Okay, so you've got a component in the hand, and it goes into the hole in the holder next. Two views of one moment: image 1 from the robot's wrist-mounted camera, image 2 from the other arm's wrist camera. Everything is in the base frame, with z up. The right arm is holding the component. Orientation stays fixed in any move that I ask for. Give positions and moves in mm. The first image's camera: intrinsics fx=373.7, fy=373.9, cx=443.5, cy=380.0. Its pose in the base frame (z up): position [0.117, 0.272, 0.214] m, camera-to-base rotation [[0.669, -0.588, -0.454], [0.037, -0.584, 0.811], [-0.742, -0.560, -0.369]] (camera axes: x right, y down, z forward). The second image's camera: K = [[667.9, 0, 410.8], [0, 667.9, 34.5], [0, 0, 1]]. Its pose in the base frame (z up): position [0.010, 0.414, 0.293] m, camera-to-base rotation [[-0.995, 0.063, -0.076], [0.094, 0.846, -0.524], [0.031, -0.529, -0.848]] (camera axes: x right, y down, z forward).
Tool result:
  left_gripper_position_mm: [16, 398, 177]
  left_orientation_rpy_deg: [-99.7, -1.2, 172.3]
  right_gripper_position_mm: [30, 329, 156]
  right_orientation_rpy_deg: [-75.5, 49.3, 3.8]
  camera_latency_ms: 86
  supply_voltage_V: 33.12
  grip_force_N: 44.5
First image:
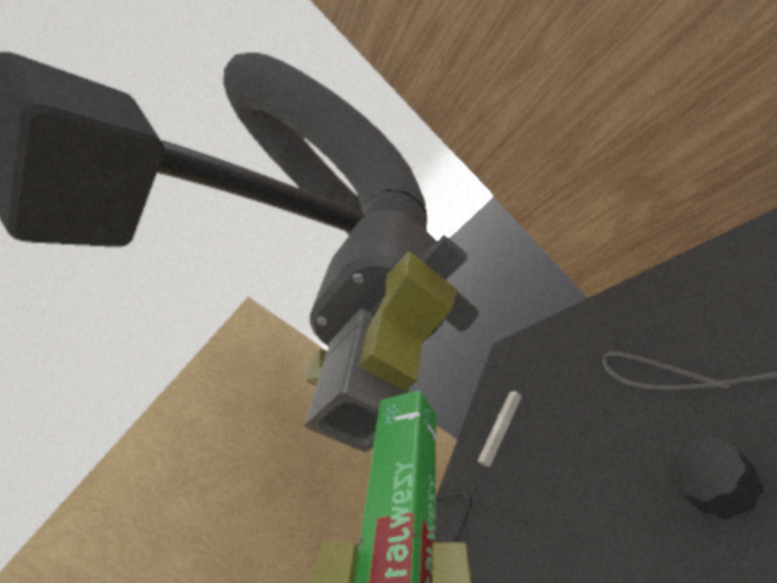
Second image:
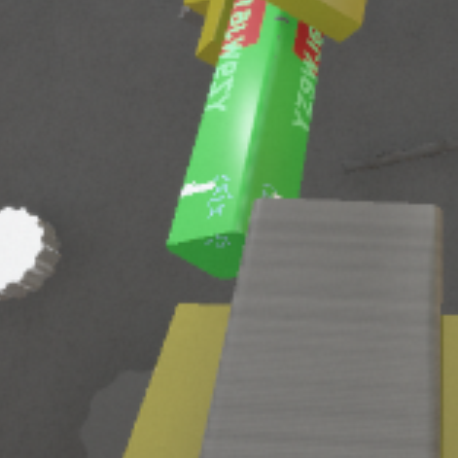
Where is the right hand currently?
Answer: [30, 329, 156]
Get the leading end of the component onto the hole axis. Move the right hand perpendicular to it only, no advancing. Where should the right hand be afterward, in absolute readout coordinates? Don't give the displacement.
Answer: [7, 331, 165]
